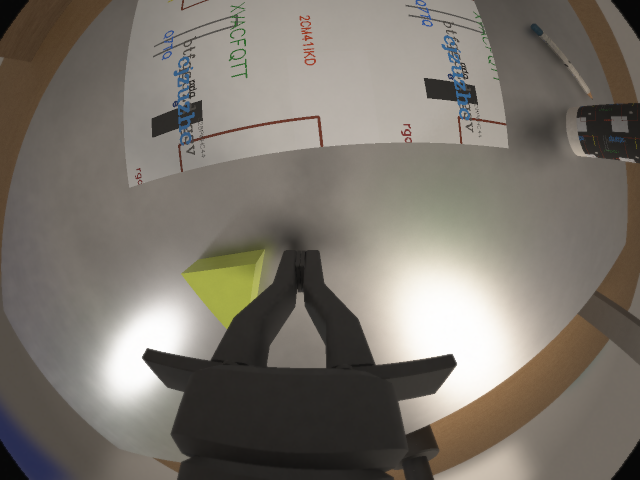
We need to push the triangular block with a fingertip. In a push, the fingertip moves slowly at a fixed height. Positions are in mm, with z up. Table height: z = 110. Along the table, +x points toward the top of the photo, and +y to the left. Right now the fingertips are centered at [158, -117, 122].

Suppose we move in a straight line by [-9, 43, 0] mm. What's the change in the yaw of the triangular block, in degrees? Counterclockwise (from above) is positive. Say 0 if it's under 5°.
23

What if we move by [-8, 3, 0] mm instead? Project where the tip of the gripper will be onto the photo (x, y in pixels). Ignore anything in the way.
[297, 274]

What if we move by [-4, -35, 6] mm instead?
[360, 273]
